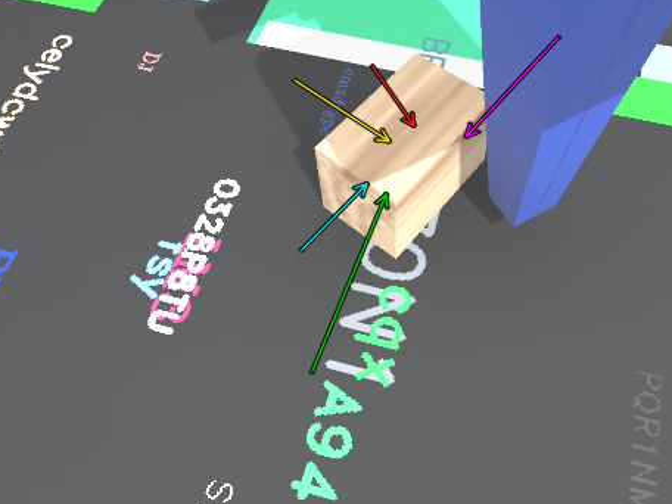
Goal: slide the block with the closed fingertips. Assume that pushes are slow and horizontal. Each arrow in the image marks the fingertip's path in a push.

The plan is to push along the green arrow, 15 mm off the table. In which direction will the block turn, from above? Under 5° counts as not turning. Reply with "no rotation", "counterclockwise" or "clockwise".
no rotation
